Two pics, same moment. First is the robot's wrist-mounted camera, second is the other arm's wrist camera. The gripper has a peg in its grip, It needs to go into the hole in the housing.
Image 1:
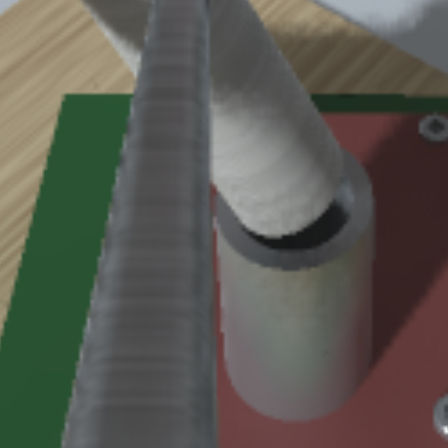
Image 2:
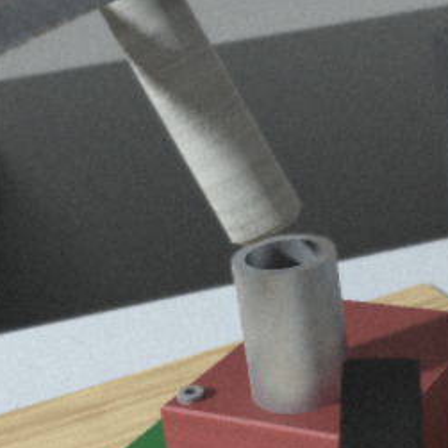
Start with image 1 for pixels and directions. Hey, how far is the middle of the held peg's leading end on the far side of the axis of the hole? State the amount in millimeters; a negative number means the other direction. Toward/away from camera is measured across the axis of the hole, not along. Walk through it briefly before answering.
Image 1: tip at [292, 184], hole at [294, 199]
Image 2: tip at [270, 228], hole at [283, 254]
Let g be the gap along the axis, d the offset away from image 1's camera, and s the offset to the right in image 1
s ≈ -0.2 mm
In image 1 it looks 1.9 mm out along the axis: 0.63 g + 0.77 d = 1.9
In image 2 it looks 6.0 mm out along the axis: 0.93 g + 0.31 d - 0.18 s = 6.0
Solving: g = 7.7 mm, d = -3.8 mm
Answer: -3.8
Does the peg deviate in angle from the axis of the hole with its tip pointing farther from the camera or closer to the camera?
Farther
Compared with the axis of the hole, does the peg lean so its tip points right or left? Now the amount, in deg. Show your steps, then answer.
Tip at [292, 184]
20 mm back along its center line: [238, 104]
If it were straight, that would be at [289, 83]
The difference has a component of 51.8 px left
At about 7.23 px/mm, that's 51.8 / 7.23 = 7.2 mm
Its back end leans asin(7.2 / 20) = 21° that way, so its tip points right
Answer: Right, 21°
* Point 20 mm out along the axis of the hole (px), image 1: [291, 102]
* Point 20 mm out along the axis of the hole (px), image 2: [271, 171]
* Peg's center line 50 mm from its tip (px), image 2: [158, 32]
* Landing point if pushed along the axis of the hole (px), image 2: [274, 260]
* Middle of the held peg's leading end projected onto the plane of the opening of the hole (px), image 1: [293, 221]
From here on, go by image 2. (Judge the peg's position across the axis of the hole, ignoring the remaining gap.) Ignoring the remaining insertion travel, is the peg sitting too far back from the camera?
No.
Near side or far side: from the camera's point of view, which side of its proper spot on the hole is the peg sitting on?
Near side
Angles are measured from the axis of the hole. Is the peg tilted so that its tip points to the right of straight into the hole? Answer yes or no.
yes
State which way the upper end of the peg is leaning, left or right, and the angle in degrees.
Left, 21 degrees
